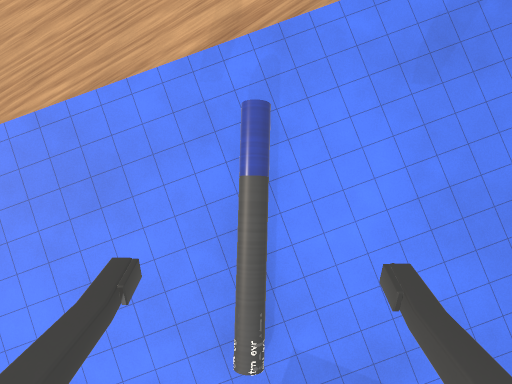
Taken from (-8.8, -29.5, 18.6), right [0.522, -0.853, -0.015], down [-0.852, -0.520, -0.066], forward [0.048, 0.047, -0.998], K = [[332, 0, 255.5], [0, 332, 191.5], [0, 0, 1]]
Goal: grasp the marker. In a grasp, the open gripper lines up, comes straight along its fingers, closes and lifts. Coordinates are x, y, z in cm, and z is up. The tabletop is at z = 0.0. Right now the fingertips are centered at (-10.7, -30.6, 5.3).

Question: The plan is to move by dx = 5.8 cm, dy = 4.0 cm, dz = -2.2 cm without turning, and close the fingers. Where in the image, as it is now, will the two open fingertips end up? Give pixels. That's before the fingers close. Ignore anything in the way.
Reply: (152, 111) and (352, 114)

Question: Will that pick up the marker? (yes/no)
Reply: no

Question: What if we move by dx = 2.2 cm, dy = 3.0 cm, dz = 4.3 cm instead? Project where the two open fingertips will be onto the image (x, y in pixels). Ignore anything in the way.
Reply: (35, 167) and (381, 172)

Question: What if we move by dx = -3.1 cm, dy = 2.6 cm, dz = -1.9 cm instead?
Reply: (70, 290) and (280, 294)
